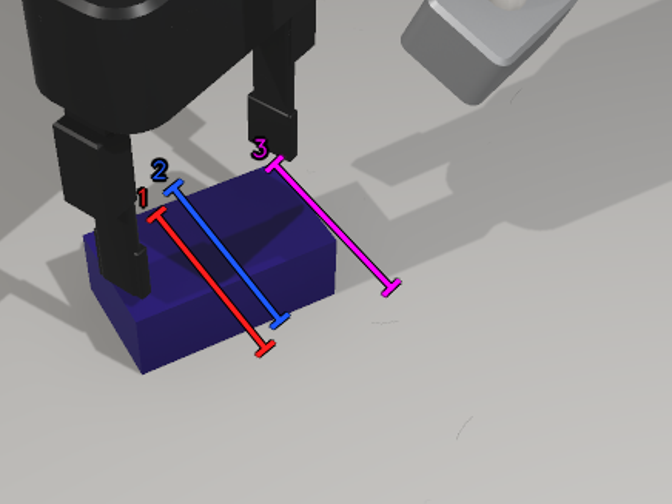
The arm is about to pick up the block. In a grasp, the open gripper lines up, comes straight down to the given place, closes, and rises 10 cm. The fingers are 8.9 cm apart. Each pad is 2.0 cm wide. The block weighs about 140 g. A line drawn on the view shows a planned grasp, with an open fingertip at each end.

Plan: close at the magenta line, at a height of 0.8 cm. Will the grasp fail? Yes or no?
Yes
